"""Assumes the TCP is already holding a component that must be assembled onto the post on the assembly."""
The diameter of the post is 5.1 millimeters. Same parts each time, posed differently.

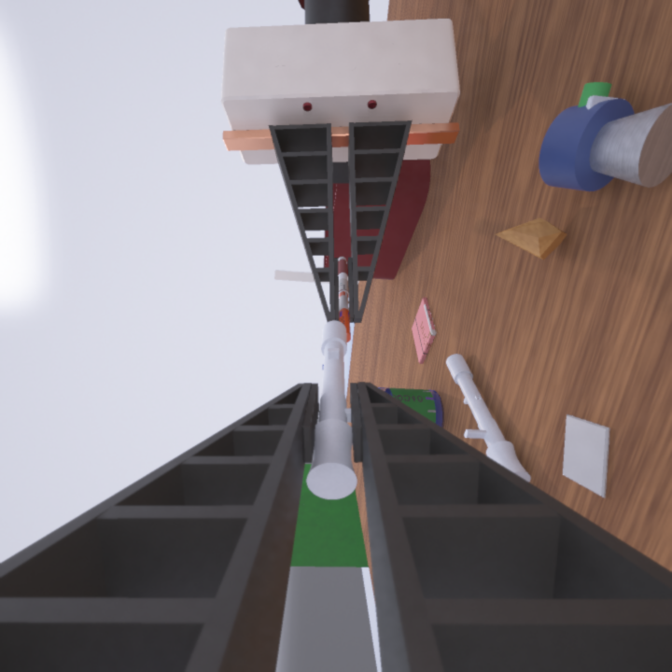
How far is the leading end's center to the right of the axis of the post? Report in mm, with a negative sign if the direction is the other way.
-4.7

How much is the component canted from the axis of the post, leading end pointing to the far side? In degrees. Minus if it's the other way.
-3

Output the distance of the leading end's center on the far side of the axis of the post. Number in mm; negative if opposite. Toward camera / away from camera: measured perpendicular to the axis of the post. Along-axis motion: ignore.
-4.2

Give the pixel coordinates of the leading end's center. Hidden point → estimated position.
(334, 331)

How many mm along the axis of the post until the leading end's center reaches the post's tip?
2.4 mm

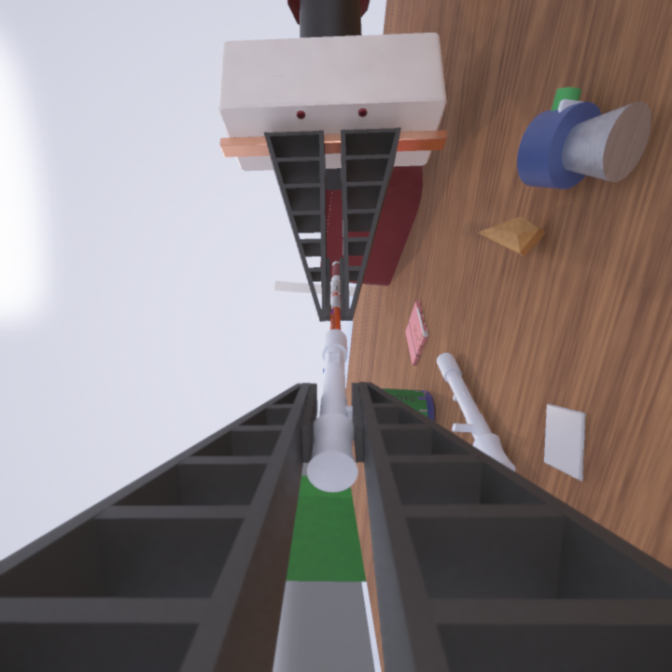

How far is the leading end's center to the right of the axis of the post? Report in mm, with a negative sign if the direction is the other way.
0.0

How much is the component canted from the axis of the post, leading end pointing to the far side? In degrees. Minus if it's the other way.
0

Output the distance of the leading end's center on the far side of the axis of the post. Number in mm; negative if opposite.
0.0

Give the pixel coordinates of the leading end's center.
(335, 339)

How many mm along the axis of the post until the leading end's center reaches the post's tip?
8.5 mm

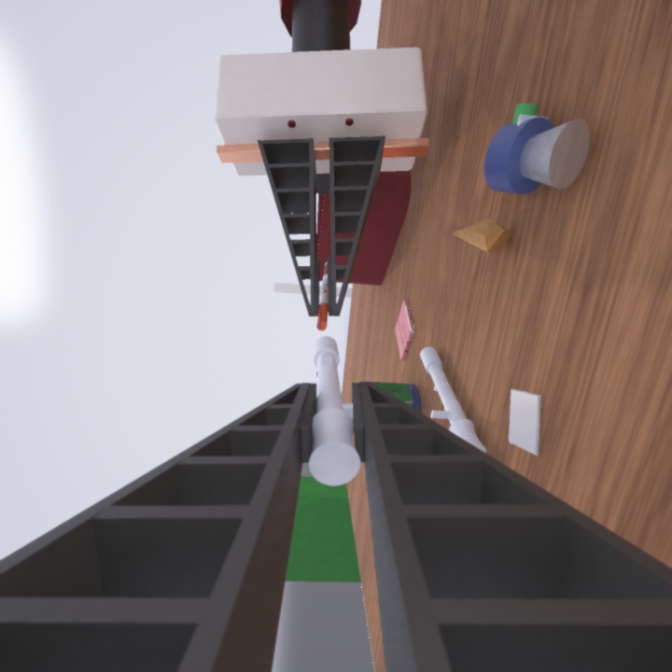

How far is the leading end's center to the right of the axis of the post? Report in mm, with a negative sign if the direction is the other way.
+2.8

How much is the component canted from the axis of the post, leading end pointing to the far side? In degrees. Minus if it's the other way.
+4

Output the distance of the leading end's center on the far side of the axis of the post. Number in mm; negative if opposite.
+0.8

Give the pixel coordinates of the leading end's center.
(325, 346)

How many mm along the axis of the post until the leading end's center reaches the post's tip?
23.5 mm
